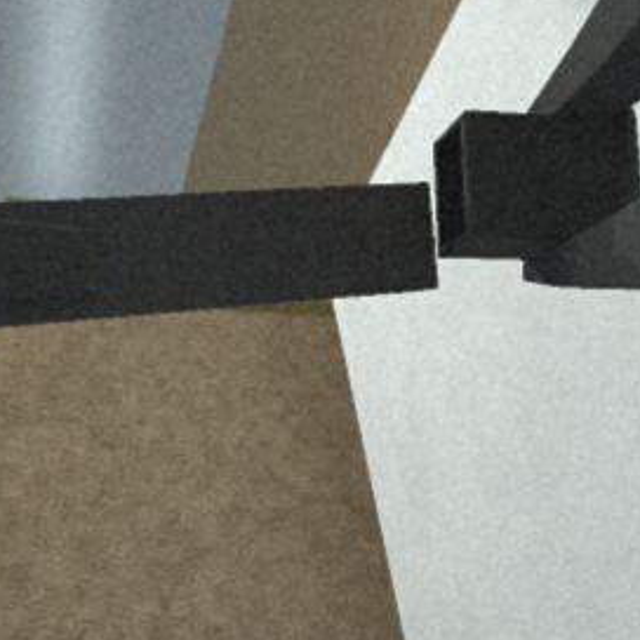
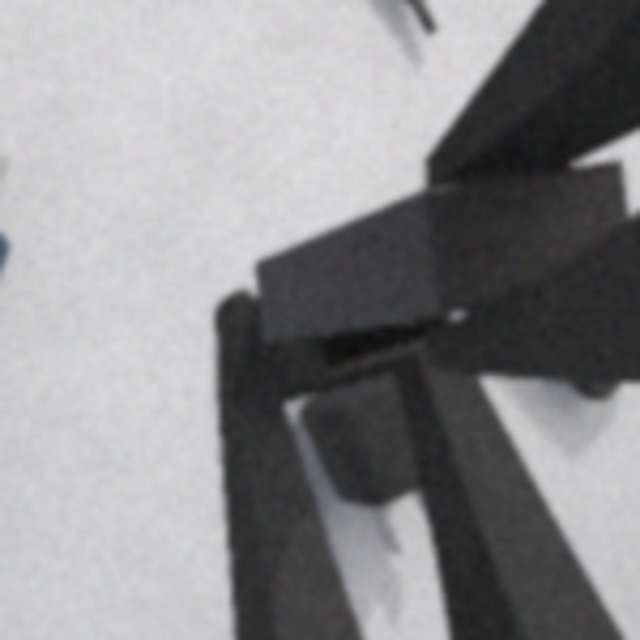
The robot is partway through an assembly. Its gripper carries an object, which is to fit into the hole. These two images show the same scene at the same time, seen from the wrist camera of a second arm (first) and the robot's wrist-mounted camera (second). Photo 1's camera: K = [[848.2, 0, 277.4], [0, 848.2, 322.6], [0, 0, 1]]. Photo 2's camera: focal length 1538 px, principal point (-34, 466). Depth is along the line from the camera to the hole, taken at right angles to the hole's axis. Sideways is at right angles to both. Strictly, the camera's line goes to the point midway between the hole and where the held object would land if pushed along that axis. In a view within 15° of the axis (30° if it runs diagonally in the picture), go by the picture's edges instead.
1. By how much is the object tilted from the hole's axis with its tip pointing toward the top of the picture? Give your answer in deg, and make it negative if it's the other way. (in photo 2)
+3
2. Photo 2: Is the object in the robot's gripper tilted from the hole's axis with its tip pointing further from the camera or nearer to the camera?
further
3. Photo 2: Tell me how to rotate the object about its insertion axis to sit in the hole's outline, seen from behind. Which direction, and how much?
Counterclockwise, 8 degrees
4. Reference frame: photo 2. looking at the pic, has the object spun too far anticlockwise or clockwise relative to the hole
clockwise
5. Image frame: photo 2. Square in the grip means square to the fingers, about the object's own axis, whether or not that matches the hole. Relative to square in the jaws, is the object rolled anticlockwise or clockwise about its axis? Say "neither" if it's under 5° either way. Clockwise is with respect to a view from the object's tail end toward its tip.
anticlockwise
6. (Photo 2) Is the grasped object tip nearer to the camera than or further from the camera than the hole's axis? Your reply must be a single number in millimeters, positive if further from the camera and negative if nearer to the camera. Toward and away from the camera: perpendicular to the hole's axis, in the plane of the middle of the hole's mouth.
-7
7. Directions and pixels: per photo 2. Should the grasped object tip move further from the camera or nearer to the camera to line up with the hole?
further
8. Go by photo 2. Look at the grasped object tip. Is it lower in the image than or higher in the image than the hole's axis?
higher
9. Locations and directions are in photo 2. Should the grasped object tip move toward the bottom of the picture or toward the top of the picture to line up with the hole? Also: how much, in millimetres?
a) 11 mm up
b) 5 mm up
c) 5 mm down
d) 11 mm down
c
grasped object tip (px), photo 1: (421, 238)
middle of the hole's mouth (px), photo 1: (449, 186)
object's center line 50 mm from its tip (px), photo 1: (113, 259)
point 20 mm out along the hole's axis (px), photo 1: (329, 181)
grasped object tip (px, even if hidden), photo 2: (322, 293)
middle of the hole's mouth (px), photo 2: (376, 310)
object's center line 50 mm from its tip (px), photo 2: (448, 259)
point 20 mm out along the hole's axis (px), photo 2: (437, 284)
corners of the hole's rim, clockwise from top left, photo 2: (301, 287), (424, 251), (449, 332), (327, 369)
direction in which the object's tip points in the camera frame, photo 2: [-0.02, -0.04, 1.00]
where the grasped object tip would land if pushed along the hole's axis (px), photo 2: (313, 298)
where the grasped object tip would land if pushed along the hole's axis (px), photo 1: (442, 239)
